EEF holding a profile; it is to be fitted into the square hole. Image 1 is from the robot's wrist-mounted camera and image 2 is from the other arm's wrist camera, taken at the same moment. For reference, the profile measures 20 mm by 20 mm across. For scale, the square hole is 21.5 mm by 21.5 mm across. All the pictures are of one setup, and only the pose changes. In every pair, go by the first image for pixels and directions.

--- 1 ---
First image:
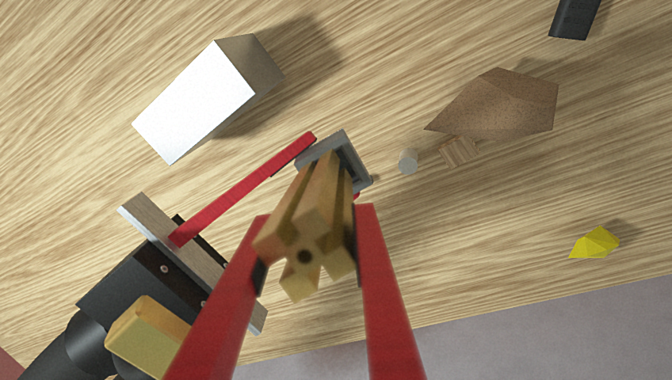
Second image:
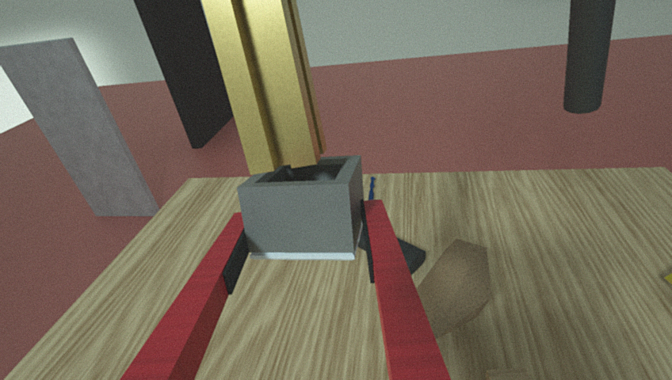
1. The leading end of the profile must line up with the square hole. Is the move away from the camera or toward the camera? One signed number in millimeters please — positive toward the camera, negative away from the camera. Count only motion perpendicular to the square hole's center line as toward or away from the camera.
-2
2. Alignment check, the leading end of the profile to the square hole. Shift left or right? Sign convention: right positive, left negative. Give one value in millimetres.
4
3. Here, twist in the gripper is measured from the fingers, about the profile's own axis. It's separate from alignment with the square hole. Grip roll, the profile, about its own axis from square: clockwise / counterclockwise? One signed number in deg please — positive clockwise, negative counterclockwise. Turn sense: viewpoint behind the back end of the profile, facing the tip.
-25
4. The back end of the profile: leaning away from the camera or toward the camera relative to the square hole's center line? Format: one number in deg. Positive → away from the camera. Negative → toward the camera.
-6
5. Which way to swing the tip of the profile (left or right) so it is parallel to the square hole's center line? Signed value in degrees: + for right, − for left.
-3
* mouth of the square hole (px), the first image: [333, 174]
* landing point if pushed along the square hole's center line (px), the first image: [326, 171]
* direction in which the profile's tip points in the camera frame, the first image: [0.03, -0.25, 0.97]

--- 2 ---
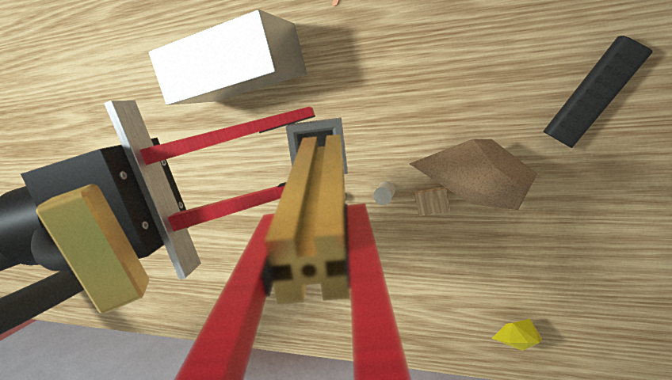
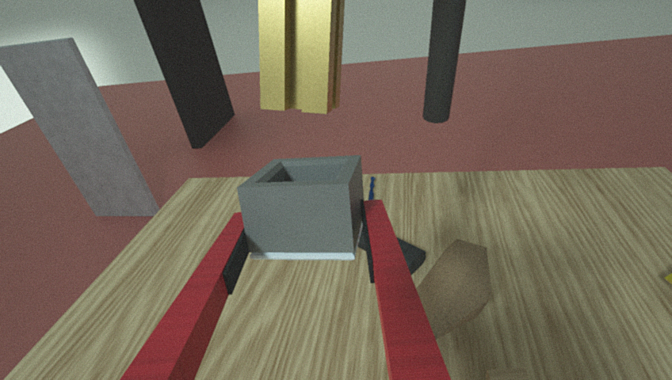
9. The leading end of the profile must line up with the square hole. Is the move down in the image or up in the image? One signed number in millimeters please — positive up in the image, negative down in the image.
-1
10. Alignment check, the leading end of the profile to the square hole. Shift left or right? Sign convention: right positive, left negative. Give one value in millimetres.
-5
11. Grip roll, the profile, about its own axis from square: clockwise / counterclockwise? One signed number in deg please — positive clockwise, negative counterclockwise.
1
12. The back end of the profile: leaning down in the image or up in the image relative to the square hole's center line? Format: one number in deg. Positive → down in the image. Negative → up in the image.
8
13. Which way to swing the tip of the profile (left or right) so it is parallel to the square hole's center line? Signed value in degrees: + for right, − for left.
1
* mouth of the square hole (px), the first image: [316, 150]
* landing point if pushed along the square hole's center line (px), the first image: [325, 149]
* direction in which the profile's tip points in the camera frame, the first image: [0.01, -0.38, 0.93]

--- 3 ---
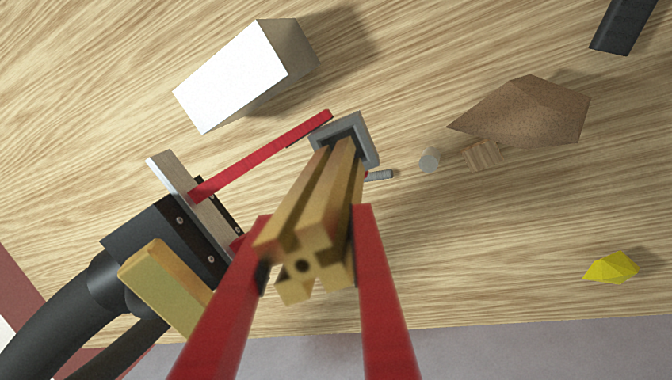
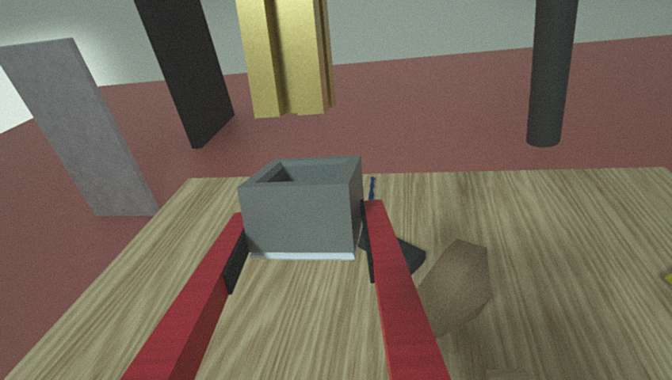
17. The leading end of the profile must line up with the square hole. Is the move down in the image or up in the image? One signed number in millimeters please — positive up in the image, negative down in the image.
0
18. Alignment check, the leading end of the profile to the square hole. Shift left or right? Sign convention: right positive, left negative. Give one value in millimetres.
0
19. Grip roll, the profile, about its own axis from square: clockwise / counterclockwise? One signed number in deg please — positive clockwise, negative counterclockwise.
-17
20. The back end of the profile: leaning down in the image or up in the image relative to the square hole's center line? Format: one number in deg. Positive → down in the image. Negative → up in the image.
0
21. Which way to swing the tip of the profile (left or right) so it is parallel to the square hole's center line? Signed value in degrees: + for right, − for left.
0
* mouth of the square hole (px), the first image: [343, 151]
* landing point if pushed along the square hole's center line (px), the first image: [343, 151]
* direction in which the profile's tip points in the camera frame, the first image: [0.11, -0.34, 0.93]

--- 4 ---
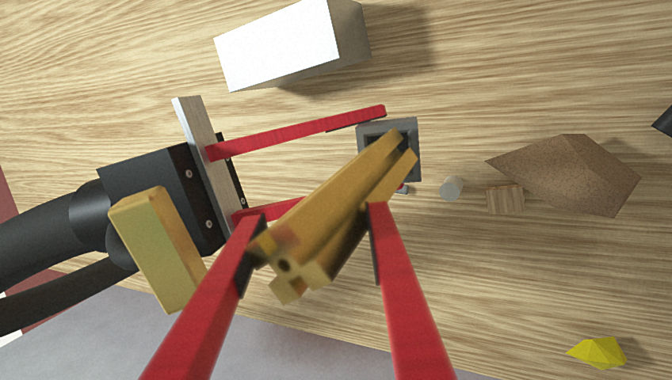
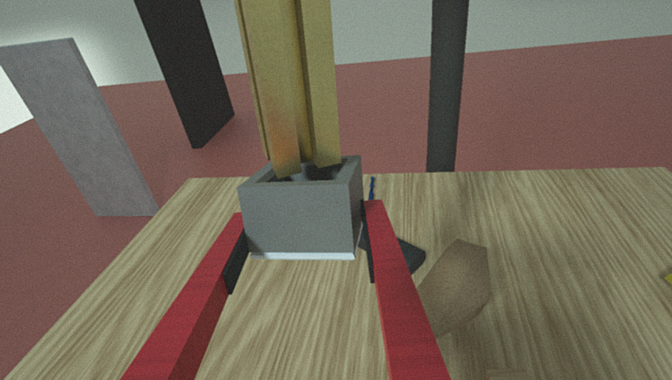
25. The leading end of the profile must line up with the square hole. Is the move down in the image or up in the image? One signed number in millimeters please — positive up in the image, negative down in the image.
-2
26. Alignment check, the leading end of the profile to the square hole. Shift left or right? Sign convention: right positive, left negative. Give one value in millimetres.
-1
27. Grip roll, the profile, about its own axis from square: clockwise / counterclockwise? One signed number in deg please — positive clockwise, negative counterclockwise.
-32
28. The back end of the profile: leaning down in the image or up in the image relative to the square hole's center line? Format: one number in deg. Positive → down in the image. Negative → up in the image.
5
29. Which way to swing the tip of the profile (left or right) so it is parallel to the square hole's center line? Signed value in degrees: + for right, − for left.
-13
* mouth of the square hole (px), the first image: [388, 154]
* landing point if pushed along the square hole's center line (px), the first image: [391, 151]
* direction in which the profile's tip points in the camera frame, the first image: [0.40, -0.37, 0.84]

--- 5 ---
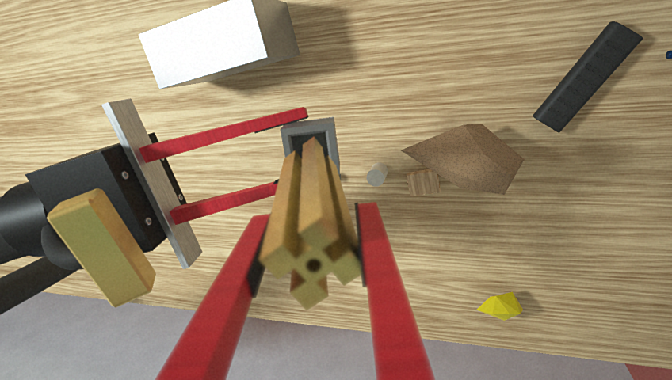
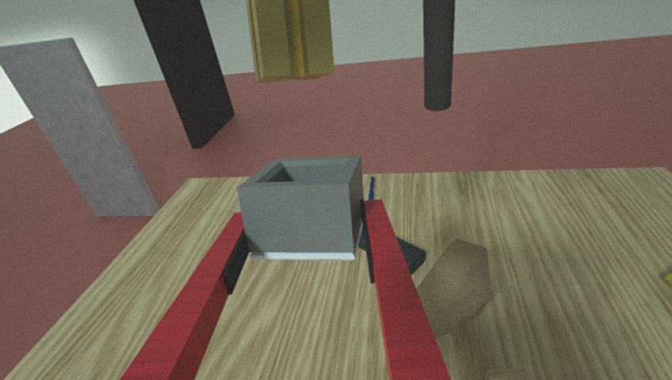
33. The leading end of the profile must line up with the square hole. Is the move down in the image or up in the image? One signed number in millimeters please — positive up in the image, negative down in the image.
-1
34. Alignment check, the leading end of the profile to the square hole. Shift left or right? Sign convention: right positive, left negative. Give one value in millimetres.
-2
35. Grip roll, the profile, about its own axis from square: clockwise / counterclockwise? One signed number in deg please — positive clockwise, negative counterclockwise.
-28
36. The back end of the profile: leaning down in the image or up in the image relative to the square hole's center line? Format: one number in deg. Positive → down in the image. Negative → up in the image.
-1
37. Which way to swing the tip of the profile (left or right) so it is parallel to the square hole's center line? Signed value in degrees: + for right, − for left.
5
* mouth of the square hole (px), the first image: [310, 151]
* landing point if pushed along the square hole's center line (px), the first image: [314, 149]
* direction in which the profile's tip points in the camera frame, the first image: [-0.08, -0.33, 0.94]

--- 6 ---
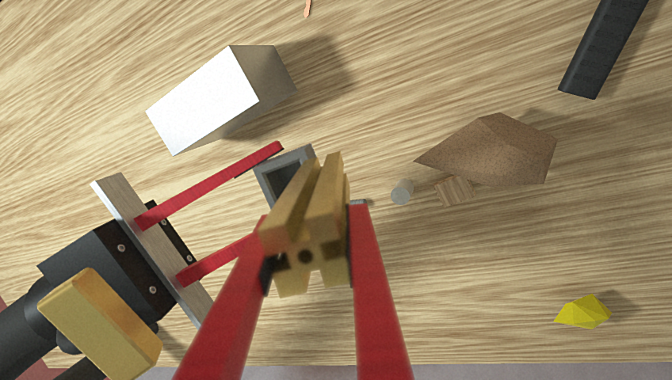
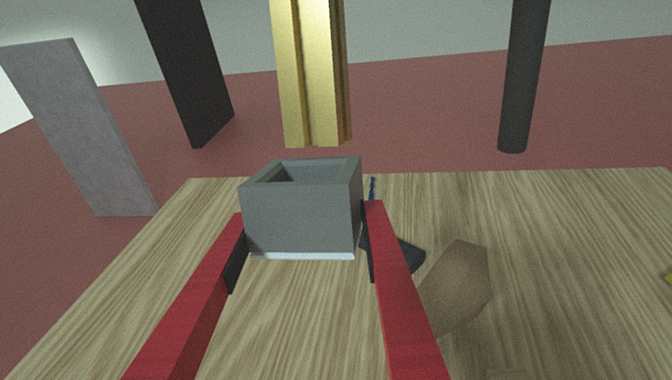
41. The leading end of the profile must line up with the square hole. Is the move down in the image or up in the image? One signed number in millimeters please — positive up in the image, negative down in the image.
-9
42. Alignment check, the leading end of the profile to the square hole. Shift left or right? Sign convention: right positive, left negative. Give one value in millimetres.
-22
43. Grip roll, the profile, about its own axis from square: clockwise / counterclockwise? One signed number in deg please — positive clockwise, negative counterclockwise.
-8
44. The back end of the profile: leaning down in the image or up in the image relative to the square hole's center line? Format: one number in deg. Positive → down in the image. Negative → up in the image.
-2
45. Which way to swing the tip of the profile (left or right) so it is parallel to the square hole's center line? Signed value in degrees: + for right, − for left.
4
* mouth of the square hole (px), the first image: [289, 185]
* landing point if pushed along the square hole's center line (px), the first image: [328, 171]
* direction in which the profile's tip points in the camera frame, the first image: [0.03, -0.25, 0.97]
